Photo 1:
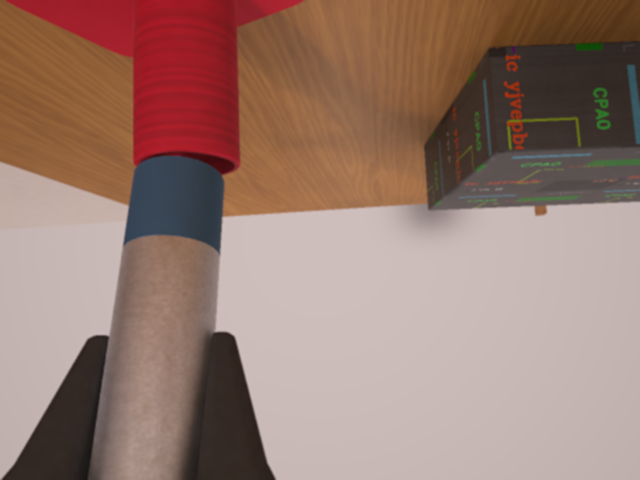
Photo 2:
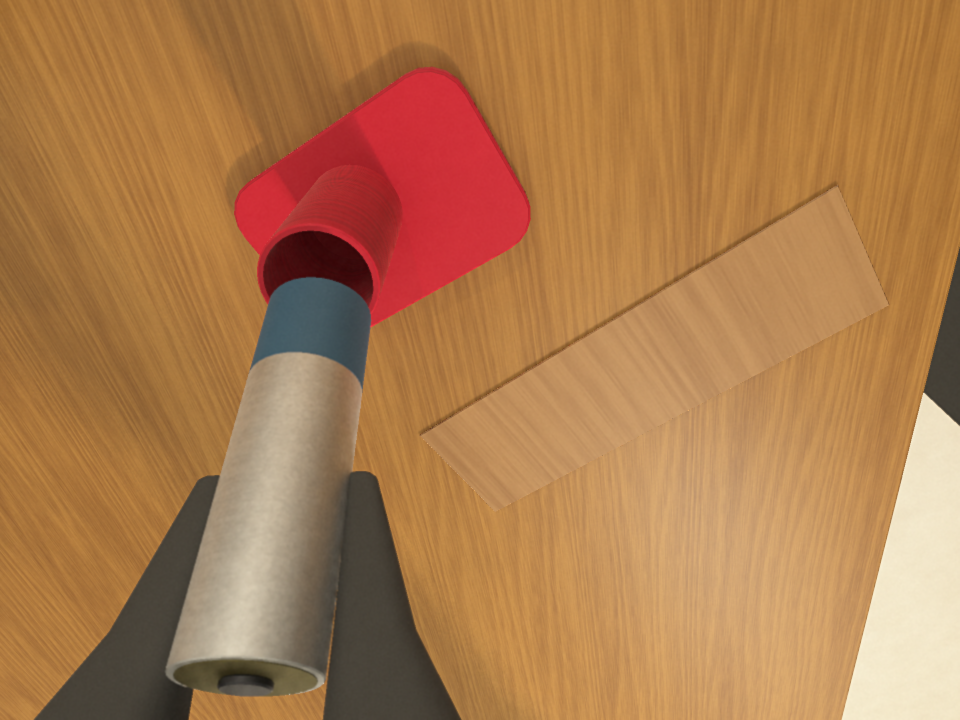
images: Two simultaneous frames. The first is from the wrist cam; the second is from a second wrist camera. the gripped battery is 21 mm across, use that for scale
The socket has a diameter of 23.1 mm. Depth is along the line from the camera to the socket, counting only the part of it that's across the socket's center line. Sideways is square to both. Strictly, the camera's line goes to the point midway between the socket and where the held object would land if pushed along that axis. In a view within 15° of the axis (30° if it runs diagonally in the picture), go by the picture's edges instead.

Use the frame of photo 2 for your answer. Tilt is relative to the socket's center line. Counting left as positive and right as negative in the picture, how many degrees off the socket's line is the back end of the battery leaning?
-10°
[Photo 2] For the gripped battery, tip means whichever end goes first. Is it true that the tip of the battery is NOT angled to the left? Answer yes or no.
no
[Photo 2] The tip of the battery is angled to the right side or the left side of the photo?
It is angled to the left side.
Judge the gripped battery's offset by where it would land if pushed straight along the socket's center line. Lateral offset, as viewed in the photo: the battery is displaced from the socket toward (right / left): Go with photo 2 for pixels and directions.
Right
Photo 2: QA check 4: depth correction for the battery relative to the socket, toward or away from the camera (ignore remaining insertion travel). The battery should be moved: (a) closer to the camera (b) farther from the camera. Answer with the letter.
a
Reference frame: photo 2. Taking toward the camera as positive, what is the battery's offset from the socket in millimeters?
-3.8 mm
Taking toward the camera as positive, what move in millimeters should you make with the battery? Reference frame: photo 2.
3.8 mm
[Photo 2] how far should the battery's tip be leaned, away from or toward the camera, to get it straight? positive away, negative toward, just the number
+15°
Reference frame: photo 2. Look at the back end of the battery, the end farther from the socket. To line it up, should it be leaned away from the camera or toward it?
Toward it
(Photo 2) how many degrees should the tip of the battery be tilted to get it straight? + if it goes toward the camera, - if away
-15°
